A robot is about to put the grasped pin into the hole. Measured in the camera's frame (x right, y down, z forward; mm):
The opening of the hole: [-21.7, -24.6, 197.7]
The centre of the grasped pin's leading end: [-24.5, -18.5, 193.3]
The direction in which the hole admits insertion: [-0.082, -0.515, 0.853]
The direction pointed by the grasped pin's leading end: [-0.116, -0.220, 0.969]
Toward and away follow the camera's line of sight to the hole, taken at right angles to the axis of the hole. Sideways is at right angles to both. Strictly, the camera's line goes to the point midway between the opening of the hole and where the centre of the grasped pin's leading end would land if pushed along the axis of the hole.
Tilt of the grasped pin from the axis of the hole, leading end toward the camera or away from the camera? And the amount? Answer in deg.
away, 18°
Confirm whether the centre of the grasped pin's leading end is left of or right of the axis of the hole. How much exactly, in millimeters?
left, 3.1 mm
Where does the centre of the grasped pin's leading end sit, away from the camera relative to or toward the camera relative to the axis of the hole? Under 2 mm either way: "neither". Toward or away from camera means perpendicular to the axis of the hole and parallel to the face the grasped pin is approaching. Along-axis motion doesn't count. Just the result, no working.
away
